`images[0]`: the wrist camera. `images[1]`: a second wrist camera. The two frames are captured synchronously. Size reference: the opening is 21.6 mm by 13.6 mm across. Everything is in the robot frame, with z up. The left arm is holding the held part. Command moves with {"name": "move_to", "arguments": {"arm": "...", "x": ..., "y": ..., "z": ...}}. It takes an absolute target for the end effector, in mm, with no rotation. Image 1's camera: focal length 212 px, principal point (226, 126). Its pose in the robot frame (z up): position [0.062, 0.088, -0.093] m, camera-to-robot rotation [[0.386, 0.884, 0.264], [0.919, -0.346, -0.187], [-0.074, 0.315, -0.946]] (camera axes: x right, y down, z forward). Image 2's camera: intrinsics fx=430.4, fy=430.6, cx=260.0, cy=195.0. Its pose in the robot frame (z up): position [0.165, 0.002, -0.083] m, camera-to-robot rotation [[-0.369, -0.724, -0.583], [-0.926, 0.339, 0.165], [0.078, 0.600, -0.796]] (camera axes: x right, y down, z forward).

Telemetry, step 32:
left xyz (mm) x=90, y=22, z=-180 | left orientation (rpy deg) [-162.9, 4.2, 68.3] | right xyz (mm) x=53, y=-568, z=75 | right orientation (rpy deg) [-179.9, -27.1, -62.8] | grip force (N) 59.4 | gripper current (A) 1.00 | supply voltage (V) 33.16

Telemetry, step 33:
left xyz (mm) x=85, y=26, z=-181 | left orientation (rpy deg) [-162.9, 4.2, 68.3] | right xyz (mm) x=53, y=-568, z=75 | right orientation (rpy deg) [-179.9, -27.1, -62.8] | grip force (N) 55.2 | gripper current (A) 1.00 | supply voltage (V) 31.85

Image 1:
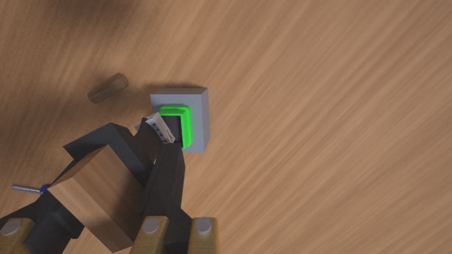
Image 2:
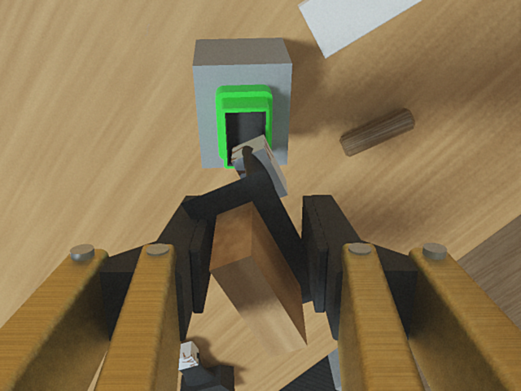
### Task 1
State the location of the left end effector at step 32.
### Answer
x=90, y=22, z=-180
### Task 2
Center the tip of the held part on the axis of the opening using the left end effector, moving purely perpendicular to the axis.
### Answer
{"name": "move_to", "arguments": {"arm": "left", "x": 91, "y": 28, "z": -181}}
